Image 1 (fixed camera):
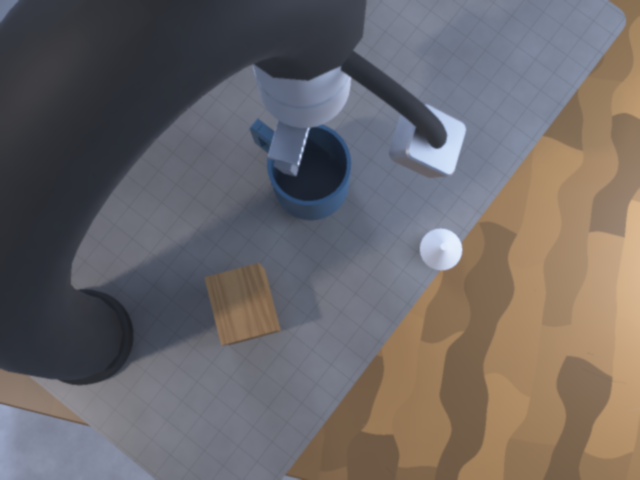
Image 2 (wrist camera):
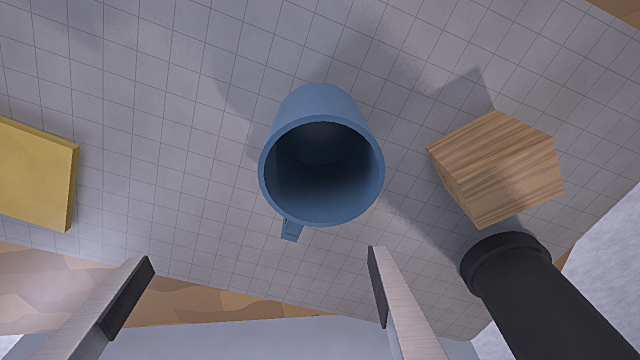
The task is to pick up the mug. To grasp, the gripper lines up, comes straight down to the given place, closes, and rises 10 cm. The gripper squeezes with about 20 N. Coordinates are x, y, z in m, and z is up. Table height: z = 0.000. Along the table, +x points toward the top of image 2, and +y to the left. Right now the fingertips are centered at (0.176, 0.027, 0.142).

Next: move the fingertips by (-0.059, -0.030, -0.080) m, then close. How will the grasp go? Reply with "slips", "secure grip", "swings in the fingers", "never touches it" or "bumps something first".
never touches it

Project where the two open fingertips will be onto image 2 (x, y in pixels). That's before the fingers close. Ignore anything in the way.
(265, 241) and (382, 236)
